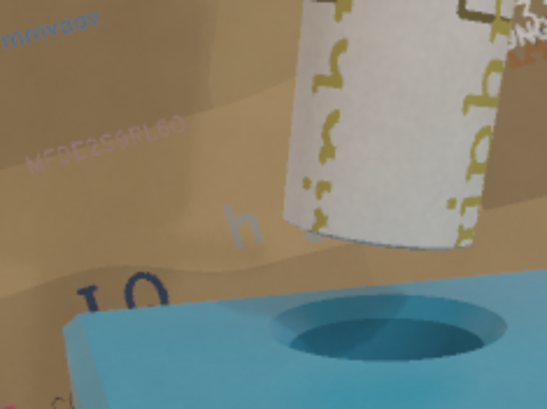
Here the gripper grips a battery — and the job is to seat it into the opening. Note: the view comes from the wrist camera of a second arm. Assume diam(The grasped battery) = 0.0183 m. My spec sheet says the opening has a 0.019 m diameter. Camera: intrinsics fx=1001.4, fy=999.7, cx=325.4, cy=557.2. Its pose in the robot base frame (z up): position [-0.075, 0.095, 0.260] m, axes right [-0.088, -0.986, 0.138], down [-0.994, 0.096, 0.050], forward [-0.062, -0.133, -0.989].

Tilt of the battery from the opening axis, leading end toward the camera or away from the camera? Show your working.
Leading end at (377, 231)
10 mm back along its center line: (393, 118)
If it were straight, that would be at (378, 118)
The difference has a component of 0.5 px away from the camera
At about 1.08 px/mm, that's 0.5 / 1.08 = 0.5 mm
Its back end leans asin(0.5 / 10) = 3° that way, so its leading end points toward the camera
=> Toward

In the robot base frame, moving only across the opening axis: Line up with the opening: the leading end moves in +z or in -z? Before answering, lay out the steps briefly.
Move right ≈ 0.9 mm, along [-0.09, -0.98, 0.19]
Move away from the camera ≈ -3.3 mm, along [0.42, -0.21, -0.88]
z: 0.9 × 0.19 + -3.3 × -0.88 = 3.1 mm
=> +z

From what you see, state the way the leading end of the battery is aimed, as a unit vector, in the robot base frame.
[-0.90, 0.14, -0.41]

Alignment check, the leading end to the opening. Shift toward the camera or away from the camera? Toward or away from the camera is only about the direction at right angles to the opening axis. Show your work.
Leading end at (377, 231), opening at (386, 324)
Gap along the axis ≈ 8.0 mm
Pushed straight in, it lands at (377, 315)
Its miss has a component of 9.3 px away from the camera
Scale that way ≈ 2.8 px/mm
Offset = 9.3 / 2.8 = 3.3 mm
=> Toward

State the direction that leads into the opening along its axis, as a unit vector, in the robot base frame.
[-0.90, 0.00, -0.43]
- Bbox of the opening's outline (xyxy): [289, 299, 485, 354]
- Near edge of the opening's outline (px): (386, 354)
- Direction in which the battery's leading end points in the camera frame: [-0.12, 0.89, 0.45]
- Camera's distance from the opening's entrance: 9.9 cm
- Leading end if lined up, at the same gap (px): (387, 238)
